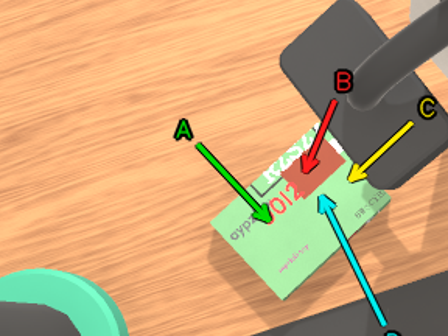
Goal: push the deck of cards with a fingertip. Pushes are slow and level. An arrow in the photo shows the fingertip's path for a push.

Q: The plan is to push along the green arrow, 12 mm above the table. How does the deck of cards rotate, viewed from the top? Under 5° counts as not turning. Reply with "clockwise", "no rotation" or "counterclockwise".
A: counterclockwise
